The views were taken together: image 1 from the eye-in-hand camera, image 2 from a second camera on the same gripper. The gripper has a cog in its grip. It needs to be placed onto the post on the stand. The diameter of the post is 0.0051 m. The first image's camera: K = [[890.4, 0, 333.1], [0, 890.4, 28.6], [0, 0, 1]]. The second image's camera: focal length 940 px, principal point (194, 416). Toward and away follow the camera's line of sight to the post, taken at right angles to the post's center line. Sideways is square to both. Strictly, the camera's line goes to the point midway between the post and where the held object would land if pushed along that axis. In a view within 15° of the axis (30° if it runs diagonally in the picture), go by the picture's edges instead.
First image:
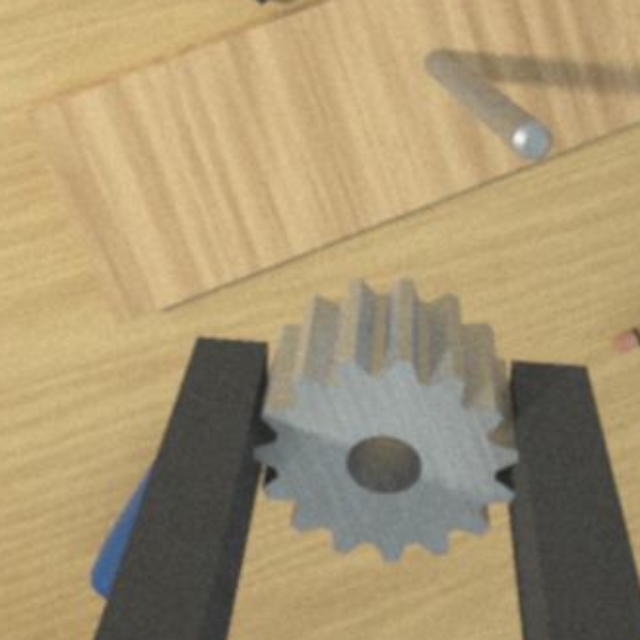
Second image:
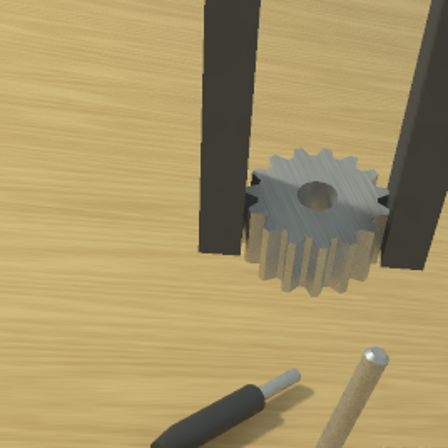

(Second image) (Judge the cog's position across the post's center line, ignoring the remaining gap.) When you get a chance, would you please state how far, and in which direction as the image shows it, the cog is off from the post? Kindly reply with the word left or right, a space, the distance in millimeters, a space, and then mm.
left 18.9 mm

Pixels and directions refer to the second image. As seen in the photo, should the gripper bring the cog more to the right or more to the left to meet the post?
It should bring it more to the right.

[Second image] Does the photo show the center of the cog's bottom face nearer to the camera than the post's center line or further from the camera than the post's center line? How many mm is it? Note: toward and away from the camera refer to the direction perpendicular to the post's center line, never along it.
nearer, 19.9 mm

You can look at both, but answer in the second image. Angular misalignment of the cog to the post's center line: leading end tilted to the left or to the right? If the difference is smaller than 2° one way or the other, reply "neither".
right

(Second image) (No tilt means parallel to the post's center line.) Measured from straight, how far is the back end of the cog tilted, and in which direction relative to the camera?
15°, toward the camera

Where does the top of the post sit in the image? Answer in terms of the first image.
(536, 143)

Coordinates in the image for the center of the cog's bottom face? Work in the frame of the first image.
(388, 374)

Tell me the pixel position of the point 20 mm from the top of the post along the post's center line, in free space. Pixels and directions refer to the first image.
(606, 201)

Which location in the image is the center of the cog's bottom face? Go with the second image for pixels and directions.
(309, 245)

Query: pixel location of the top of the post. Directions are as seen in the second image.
(378, 352)

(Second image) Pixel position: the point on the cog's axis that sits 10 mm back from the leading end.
(317, 197)

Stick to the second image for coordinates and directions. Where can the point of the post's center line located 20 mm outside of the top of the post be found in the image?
(421, 271)

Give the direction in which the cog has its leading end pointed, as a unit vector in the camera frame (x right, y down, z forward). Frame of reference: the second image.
[-0.01, 0.57, 0.82]

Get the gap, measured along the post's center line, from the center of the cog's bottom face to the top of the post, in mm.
27.5 mm

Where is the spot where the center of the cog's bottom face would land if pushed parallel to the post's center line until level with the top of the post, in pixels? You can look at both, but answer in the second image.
(258, 368)

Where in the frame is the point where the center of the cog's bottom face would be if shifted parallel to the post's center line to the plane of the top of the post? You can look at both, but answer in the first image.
(344, 253)

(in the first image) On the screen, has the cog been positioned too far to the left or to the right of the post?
It has been positioned too far to the left.

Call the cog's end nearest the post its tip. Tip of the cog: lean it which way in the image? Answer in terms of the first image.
Left

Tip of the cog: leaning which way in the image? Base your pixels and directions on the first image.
Right
